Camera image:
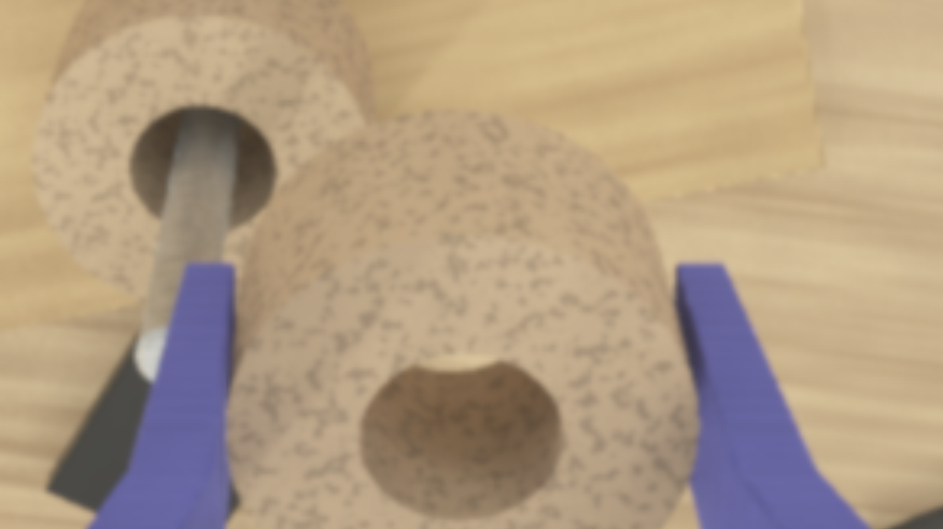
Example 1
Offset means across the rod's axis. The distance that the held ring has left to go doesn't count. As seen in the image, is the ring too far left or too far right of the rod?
Too far right
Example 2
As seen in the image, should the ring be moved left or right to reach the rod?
Left
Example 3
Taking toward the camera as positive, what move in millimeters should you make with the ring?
-11.3 mm
